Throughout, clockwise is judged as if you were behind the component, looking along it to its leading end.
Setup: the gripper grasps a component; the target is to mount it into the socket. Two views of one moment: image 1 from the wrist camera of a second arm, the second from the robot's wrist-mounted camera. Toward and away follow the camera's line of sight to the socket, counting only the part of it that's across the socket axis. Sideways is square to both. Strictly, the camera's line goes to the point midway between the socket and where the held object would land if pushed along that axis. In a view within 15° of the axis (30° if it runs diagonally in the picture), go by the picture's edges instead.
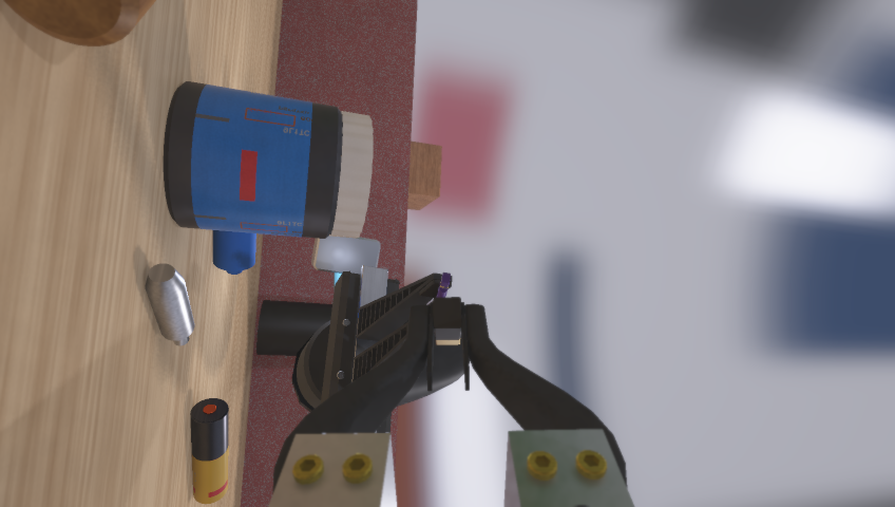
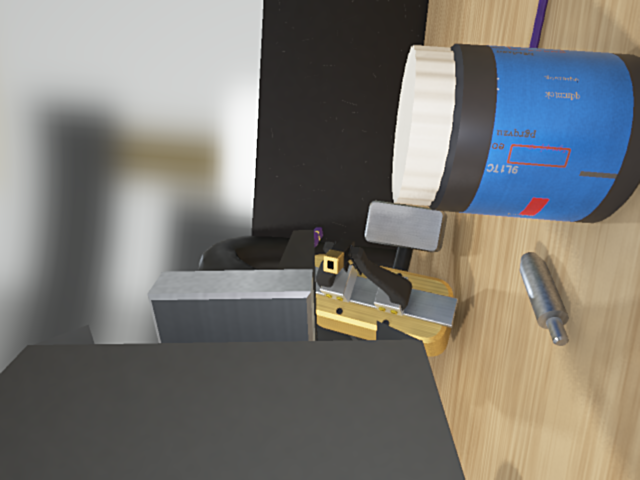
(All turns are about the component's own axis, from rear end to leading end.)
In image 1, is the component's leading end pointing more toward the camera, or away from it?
Toward
